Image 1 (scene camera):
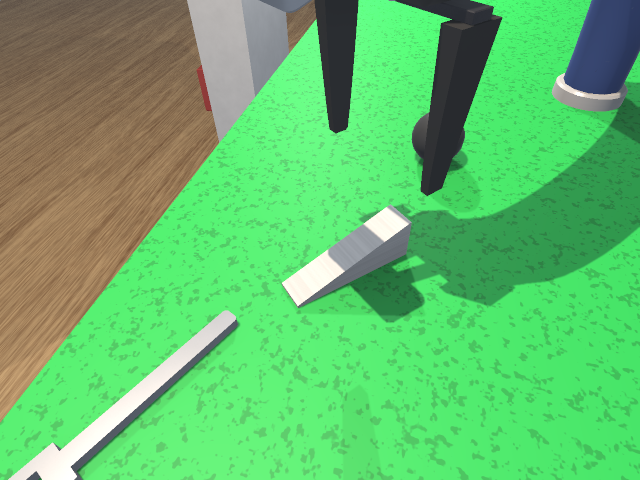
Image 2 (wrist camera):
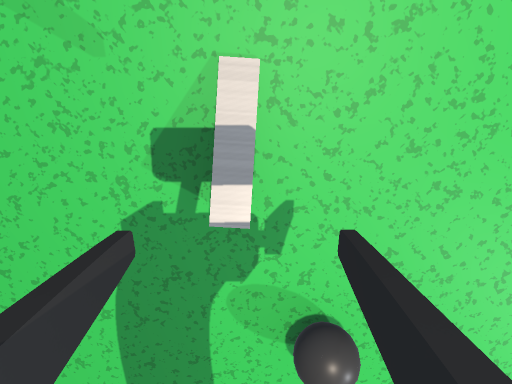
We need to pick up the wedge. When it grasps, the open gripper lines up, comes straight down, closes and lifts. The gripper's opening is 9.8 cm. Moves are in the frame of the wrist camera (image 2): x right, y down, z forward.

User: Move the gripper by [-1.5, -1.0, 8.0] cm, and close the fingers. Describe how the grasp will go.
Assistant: It's held firmly, and lifts cleanly.

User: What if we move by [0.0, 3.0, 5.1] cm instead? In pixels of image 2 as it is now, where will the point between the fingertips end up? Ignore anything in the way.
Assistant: [241, 274]

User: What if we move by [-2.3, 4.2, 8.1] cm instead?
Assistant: [214, 277]
